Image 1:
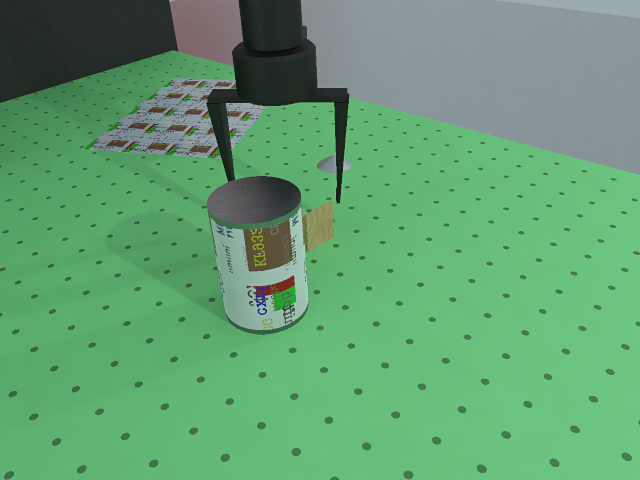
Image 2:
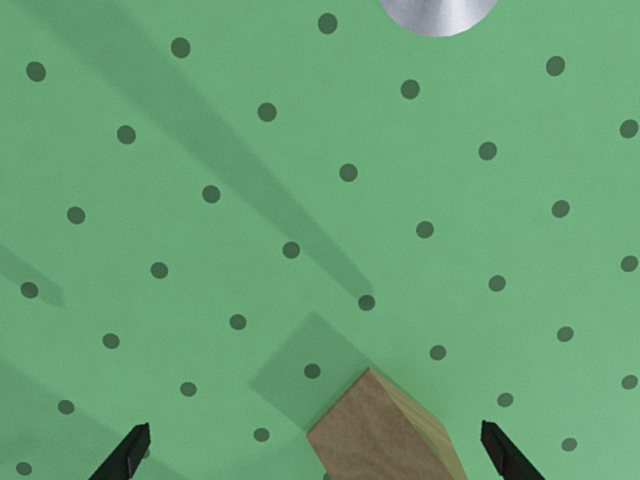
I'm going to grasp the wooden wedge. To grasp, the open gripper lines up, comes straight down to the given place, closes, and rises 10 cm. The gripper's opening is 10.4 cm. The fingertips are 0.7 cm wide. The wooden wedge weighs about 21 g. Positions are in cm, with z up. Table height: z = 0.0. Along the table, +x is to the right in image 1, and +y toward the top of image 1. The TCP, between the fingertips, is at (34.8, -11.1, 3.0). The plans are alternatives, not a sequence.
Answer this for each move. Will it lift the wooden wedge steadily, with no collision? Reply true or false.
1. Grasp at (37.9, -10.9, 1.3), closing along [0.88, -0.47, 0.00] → false
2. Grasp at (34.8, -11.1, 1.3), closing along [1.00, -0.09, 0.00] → false
